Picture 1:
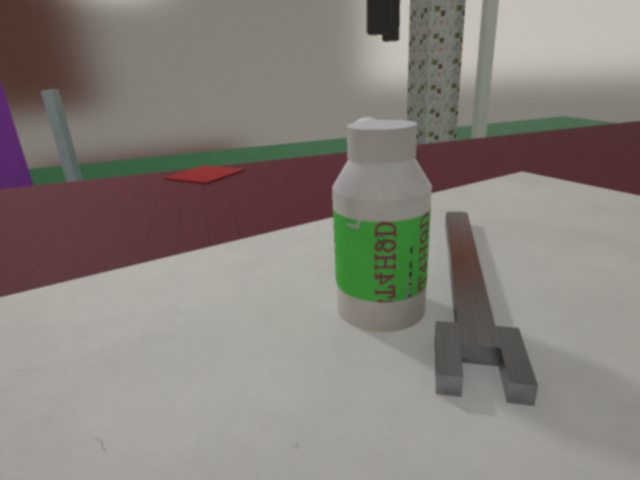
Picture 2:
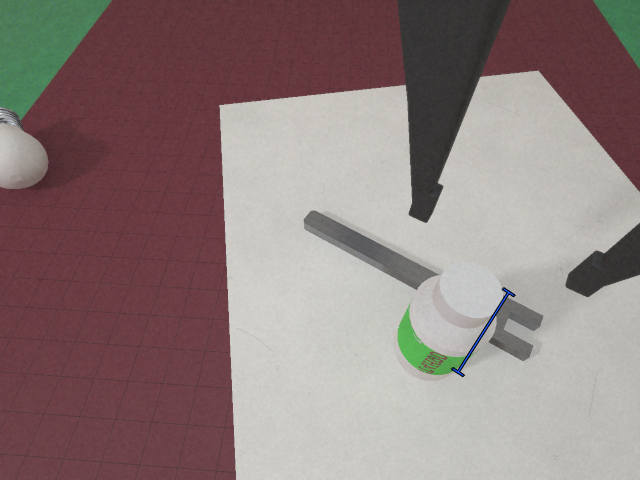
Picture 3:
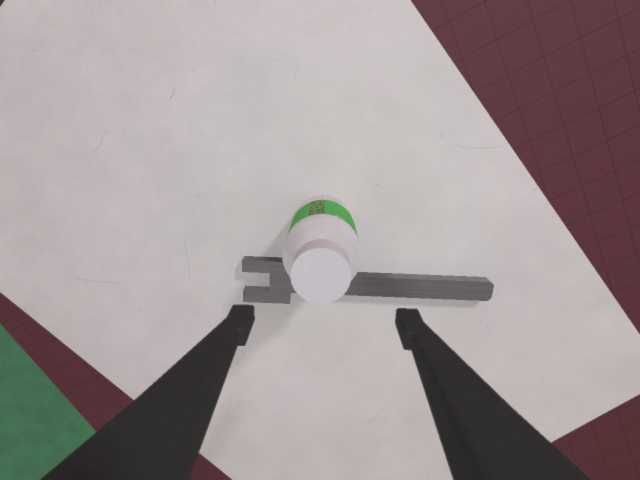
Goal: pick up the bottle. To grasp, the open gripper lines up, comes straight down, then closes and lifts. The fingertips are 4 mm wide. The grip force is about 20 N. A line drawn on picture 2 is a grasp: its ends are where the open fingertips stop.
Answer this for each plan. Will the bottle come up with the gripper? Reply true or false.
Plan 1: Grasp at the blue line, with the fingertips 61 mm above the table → false
